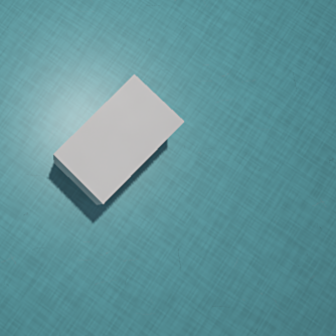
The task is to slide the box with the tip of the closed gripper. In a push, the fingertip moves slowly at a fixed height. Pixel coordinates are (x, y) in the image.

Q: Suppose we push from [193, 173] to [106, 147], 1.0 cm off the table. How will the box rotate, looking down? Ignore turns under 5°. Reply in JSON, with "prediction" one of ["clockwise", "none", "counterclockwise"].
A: {"prediction": "none"}
